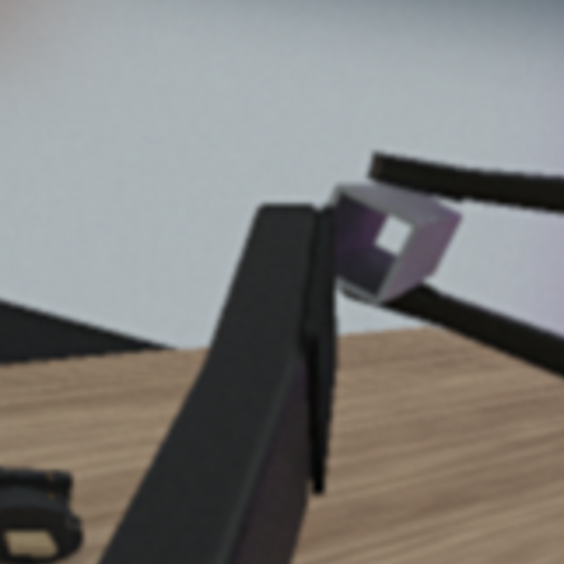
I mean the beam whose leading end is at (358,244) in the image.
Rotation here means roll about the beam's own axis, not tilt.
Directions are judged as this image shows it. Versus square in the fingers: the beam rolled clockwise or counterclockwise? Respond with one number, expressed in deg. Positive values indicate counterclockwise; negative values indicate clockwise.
-12
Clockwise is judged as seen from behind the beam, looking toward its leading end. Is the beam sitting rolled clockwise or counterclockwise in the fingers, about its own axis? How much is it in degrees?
counterclockwise, 12°
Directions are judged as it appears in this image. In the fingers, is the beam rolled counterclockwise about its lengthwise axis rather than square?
no
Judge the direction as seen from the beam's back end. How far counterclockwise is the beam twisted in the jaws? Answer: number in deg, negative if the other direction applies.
12
